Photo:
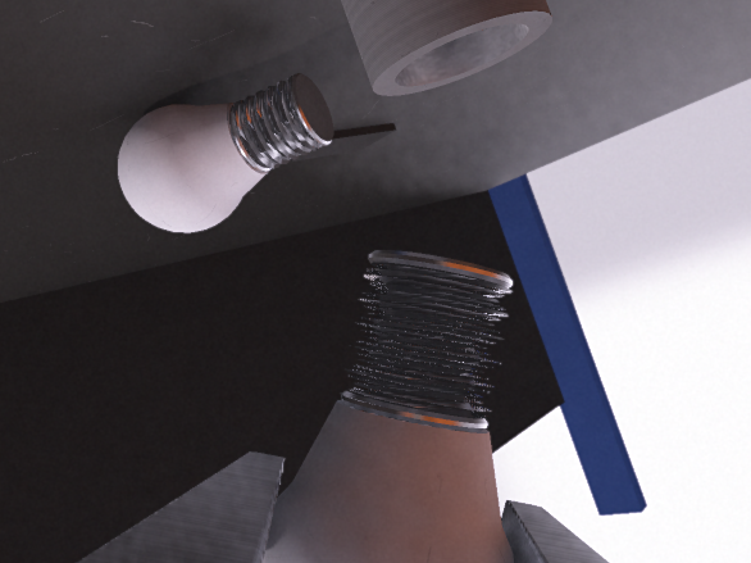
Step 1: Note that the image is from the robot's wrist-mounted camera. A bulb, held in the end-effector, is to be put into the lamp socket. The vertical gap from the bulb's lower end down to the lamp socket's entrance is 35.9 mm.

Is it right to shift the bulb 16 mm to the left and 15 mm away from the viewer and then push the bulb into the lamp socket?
Not yet. That move goes the wrong way. Swing the bulb's rear end 30° to the right and 8° away from the viewer, pivoting on its leading end. Move the bulb 16 mm to the right and 15 mm away from the viewer. Then guide it straight in.

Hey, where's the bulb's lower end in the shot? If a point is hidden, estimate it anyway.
(440, 264)

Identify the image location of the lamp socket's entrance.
(461, 56)

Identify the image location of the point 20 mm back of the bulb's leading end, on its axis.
(419, 380)

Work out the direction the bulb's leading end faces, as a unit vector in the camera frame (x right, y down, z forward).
[0.19, -0.98, 0.10]

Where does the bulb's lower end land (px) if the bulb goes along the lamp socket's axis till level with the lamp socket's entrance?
(371, 70)

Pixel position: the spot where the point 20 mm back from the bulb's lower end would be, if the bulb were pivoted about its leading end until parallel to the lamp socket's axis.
(480, 375)

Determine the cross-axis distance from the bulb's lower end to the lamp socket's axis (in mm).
22
